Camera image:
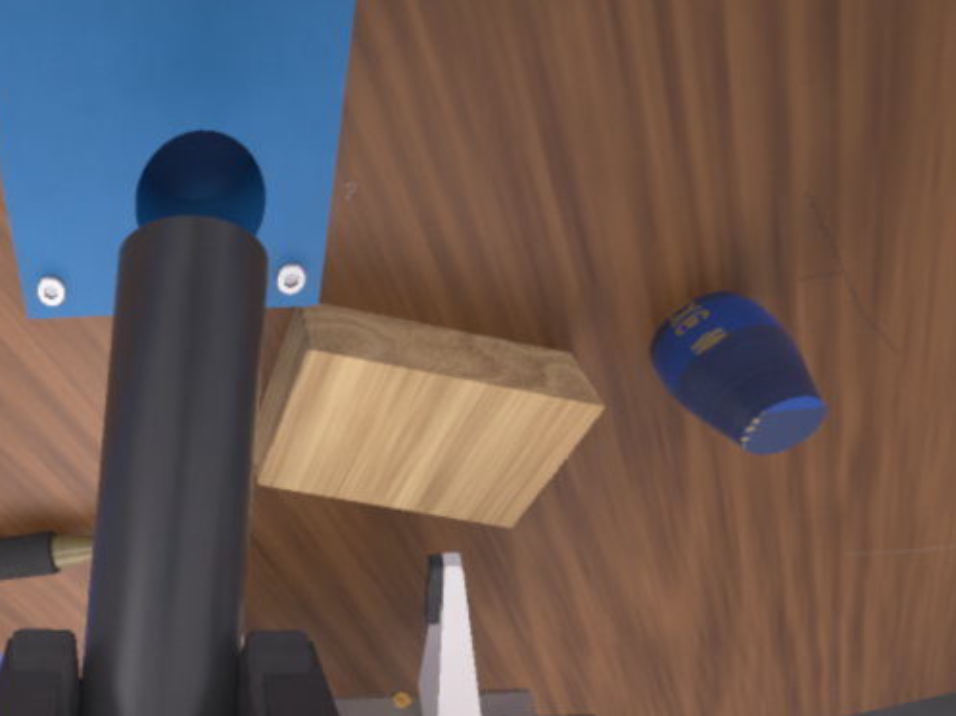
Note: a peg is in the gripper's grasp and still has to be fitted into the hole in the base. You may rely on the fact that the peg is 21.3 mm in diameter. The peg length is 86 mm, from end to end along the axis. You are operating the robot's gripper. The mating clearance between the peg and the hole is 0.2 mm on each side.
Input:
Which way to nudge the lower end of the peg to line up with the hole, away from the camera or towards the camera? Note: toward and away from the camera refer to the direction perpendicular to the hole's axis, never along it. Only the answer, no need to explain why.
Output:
Away
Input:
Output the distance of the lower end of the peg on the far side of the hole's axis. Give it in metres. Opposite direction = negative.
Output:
-0.0018
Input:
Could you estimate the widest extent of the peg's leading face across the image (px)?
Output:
150 px
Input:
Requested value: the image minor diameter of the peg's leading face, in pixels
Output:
88 px
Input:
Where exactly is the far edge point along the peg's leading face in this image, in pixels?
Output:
(198, 304)
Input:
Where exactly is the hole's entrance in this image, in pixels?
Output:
(199, 206)
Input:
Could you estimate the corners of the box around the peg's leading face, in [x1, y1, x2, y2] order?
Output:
[118, 215, 268, 304]
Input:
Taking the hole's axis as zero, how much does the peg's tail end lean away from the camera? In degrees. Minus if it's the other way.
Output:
35
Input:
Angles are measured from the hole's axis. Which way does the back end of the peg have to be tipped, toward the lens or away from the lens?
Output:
Toward the lens
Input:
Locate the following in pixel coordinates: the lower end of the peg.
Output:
(192, 264)
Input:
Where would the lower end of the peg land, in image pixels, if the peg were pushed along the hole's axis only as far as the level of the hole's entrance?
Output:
(192, 195)
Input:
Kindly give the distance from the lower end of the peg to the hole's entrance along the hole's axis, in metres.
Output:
0.0258 m
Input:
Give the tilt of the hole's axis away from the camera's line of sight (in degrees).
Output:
20°
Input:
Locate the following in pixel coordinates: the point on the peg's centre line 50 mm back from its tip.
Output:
(164, 614)
